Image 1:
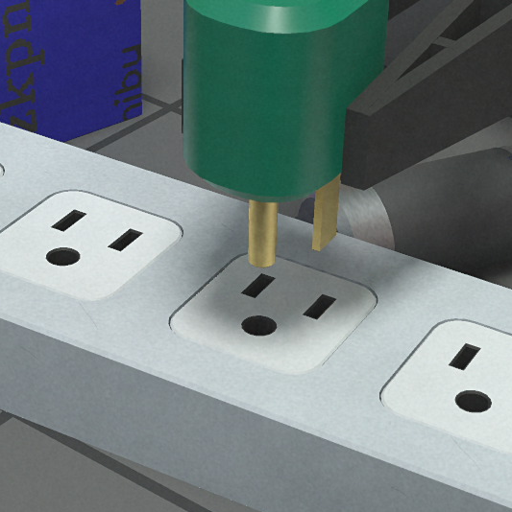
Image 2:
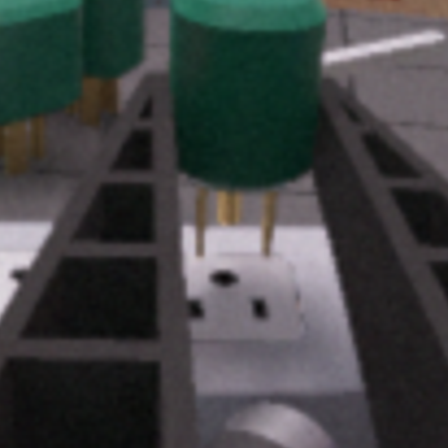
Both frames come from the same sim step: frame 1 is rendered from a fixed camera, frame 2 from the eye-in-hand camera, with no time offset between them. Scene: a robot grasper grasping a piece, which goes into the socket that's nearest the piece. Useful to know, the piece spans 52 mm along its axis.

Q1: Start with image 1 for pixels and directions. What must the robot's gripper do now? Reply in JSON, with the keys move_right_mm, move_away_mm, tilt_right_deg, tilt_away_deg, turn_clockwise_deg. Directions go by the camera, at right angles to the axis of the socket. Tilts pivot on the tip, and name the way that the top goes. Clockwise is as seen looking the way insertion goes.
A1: {"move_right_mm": 0.0, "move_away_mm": 0.0, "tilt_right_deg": 0, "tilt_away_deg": 0, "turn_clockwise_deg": 0}
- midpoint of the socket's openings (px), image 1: [275, 309]
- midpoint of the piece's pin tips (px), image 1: [278, 246]
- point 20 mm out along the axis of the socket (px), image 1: [279, 214]
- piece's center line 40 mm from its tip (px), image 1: [287, 35]
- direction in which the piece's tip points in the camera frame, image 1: [-0.08, 0.81, 0.59]
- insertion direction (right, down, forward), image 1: [-0.08, 0.81, 0.58]
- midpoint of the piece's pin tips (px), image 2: [230, 237]
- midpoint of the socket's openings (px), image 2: [226, 294]
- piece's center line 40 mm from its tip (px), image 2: [243, 43]
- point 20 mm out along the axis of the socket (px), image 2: [232, 207]
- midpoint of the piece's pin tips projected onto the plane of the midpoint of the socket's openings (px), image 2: [226, 294]
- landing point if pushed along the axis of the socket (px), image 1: [275, 309]
